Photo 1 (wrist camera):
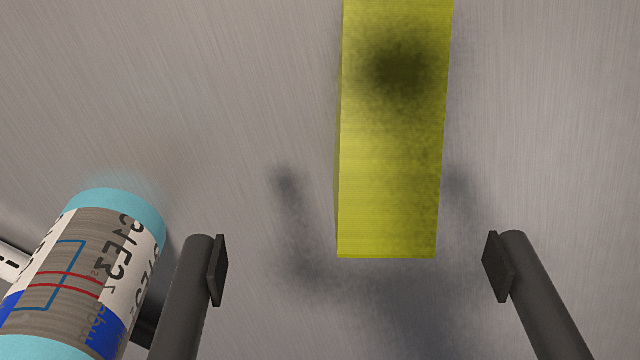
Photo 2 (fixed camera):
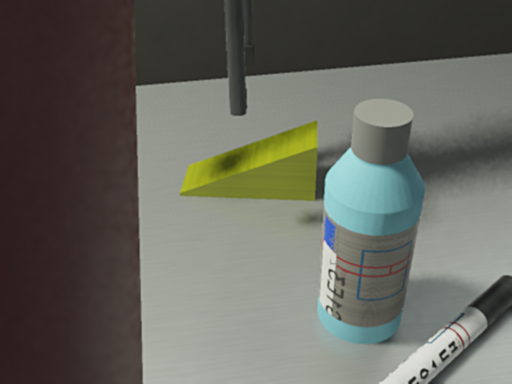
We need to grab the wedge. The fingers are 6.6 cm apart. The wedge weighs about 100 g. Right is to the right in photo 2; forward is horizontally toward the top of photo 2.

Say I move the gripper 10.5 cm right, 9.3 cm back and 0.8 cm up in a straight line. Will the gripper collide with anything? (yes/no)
yes
